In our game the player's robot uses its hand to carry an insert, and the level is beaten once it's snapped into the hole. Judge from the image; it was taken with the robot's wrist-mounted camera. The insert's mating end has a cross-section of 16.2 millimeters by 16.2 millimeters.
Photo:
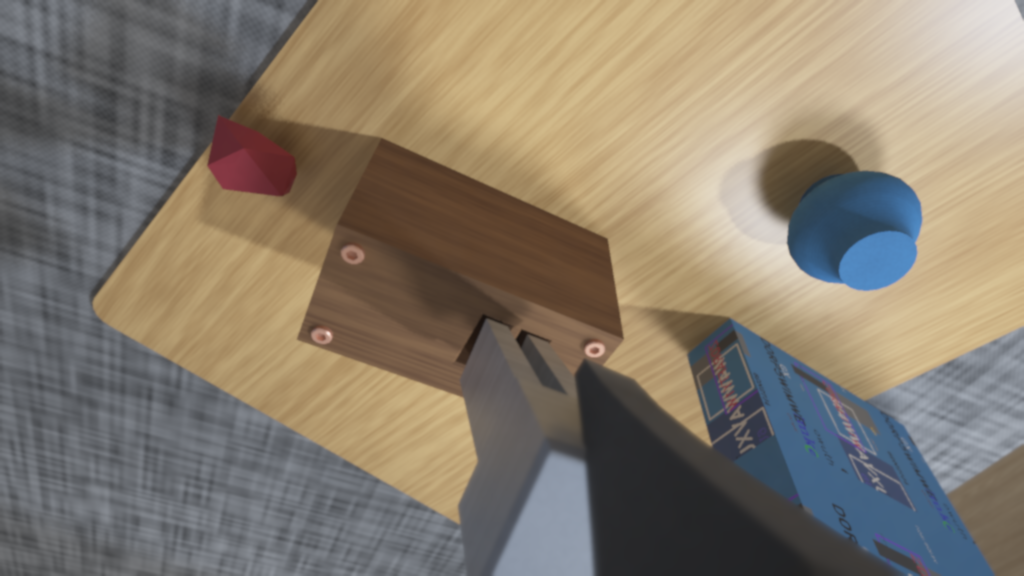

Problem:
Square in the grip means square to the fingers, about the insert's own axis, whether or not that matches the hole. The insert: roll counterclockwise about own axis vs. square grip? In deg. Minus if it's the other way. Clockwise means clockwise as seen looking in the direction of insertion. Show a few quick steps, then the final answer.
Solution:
Across its tip, its midline runs from (491, 387) to (515, 332)
Square in the fingers, that would run from (491, 386) to (516, 332)
So it's rolled about 0°
=> 0
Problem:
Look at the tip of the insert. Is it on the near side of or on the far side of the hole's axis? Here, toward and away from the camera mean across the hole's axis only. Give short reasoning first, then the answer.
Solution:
Tip at (503, 359), hole at (500, 352)
Gap along the axis ≈ 9.7 mm
Pushed straight in, it lands at (505, 333)
Its miss has a component of 19.6 px to the near side
Scale that way ≈ 2.88 px/mm
Offset = 19.6 / 2.88 = 6.8 mm
=> Near side
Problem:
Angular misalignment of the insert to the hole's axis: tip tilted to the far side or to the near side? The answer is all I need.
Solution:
Far side
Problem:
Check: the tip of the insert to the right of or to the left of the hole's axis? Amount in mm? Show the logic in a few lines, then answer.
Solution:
Tip at (503, 359), hole at (500, 352)
Gap along the axis ≈ 9.7 mm
Pushed straight in, it lands at (505, 333)
Its miss has a component of 3.3 px right
Scale that way ≈ 3.9 px/mm
Offset = 3.3 / 3.9 = 0.8 mm
=> Right, 0.8 mm
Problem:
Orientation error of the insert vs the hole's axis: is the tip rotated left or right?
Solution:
Left
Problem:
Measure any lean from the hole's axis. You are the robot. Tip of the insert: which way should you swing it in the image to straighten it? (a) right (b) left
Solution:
a
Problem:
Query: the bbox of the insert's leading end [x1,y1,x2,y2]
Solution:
[463, 324, 542, 394]
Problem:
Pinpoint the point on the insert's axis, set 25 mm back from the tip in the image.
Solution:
(522, 400)
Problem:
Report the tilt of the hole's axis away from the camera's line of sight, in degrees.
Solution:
44°
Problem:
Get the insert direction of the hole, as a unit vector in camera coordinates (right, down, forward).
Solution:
[0.03, -0.61, 0.79]
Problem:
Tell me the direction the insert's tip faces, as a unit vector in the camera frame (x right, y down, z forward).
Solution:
[-0.17, -0.21, 0.96]
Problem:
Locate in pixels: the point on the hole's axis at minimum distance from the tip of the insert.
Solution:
(498, 379)
